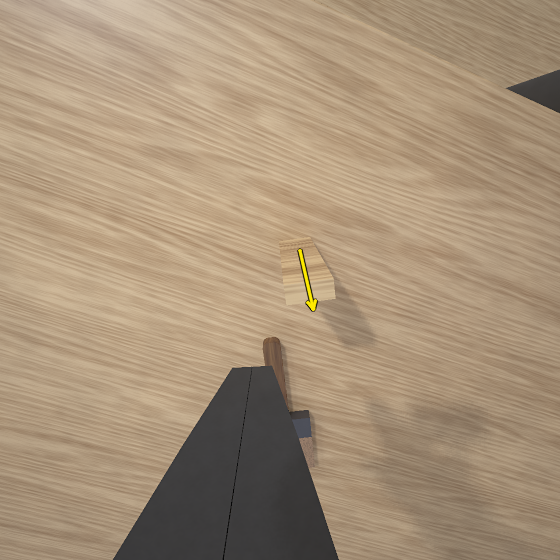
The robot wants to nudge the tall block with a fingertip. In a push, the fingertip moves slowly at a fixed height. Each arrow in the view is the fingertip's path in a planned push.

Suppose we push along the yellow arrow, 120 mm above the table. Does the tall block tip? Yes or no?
Yes

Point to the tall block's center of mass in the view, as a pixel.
[300, 263]
